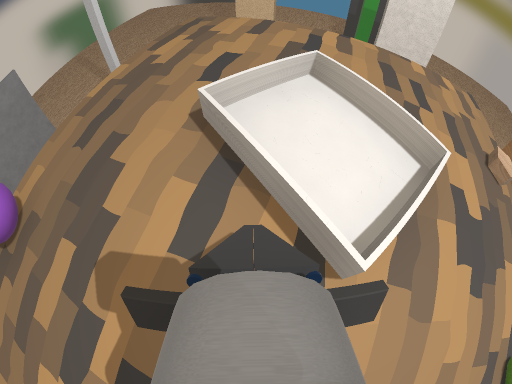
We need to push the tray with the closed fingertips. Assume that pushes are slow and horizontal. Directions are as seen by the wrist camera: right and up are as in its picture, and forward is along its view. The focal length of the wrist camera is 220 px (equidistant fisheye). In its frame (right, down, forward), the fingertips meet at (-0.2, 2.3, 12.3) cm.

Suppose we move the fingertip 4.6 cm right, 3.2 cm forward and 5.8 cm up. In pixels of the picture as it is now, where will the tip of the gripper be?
(316, 143)

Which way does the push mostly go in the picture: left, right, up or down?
up

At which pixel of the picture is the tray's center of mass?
(330, 133)

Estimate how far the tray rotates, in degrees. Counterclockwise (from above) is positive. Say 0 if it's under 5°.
0
